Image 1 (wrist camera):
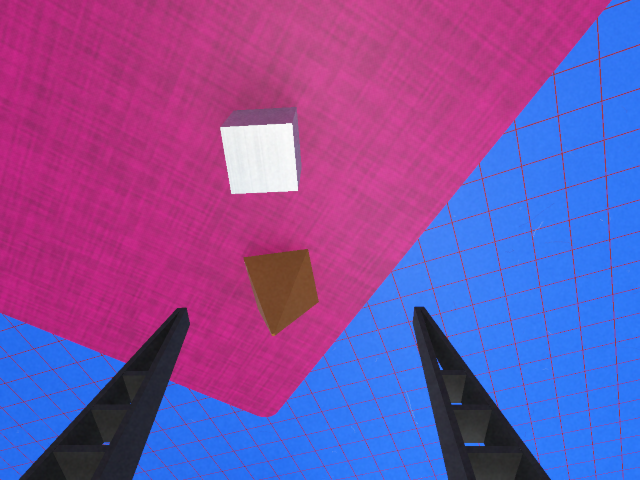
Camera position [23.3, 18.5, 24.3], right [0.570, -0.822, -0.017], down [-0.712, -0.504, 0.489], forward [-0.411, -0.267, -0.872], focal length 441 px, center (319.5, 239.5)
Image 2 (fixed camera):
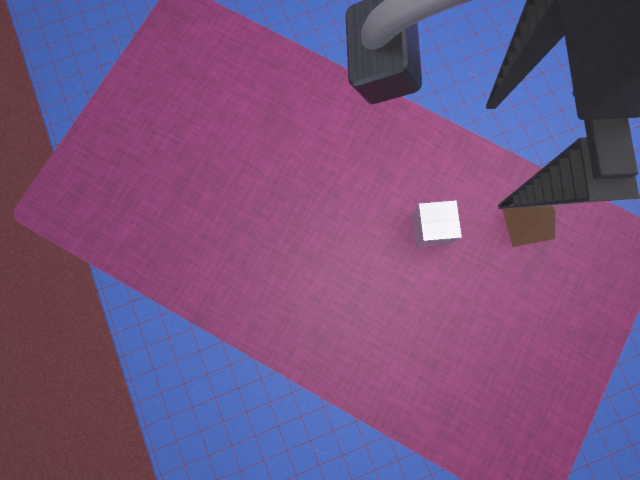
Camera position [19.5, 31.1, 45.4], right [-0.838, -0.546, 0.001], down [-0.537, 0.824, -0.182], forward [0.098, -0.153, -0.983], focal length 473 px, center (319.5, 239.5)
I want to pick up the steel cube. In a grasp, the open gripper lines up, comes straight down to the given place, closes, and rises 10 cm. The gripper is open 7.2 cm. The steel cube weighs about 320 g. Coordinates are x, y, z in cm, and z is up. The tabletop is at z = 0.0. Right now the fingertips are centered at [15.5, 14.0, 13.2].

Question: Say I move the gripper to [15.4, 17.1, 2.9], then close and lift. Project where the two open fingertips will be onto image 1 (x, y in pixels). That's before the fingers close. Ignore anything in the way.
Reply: [189, 160] and [332, 158]

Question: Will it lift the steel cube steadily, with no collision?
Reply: Yes

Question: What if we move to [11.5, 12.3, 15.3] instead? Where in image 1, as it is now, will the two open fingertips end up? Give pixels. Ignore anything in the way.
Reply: [163, 459] and [384, 460]

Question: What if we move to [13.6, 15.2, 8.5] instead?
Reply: [173, 261] and [343, 260]

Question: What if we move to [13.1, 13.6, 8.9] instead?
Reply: [201, 292] and [368, 291]

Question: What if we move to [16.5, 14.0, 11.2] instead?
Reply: [217, 261] and [423, 259]
